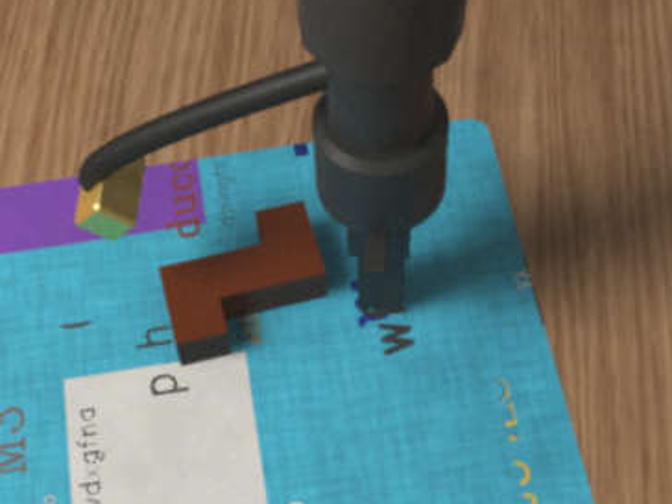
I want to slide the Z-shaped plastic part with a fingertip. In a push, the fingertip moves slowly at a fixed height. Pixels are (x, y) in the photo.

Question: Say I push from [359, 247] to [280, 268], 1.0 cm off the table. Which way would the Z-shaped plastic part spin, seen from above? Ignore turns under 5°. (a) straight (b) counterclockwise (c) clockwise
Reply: a
